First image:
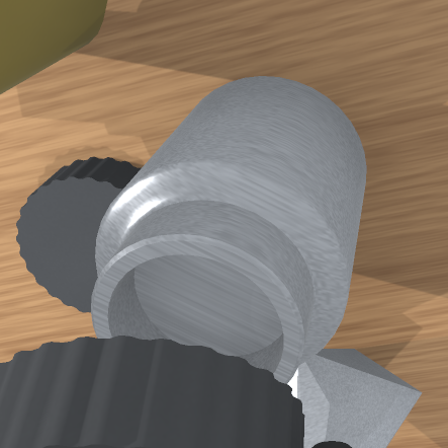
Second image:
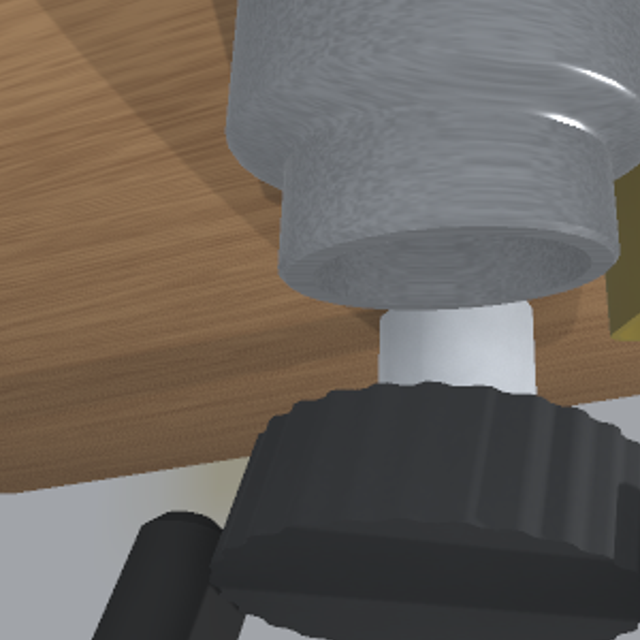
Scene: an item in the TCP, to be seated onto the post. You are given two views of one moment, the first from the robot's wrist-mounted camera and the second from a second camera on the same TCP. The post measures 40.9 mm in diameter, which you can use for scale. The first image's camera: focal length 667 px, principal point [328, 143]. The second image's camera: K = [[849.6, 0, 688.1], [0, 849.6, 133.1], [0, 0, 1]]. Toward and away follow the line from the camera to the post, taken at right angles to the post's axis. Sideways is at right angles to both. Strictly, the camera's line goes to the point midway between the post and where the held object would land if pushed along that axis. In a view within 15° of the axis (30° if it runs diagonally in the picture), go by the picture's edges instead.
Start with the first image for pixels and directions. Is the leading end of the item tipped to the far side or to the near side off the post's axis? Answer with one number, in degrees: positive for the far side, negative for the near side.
-18

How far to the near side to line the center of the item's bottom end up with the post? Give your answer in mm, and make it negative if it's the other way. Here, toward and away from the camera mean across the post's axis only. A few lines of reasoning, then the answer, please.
The first image: leading end at [149, 413], post at [194, 331]
The second image: leading end at [463, 478], post at [457, 274]
Let g be the gap along the axis, d the offset away from the first image's camera, and s the offset to the right in the first image
s ≈ -1.1 mm
In the first image it looks 13.2 mm out along the axis: 0.68 g + 0.73 d = 13.2
In the second image it looks 24.0 mm out along the axis: 0.97 g - 0.25 d - 0.05 s = 24.0
Solving: g = 23.7 mm, d = -4.0 mm
So: -4.0

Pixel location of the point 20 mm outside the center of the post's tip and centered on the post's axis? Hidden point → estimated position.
[156, 414]

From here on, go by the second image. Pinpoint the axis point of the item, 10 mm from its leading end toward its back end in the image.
[447, 568]

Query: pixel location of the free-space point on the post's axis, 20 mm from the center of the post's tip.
[460, 442]

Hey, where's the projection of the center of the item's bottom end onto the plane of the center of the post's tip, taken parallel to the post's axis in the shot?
[460, 282]

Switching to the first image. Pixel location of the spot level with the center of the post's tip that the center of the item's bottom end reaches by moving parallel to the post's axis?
[196, 314]

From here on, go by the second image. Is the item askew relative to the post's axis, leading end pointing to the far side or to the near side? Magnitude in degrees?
20° to the far side

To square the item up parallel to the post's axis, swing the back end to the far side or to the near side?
far side
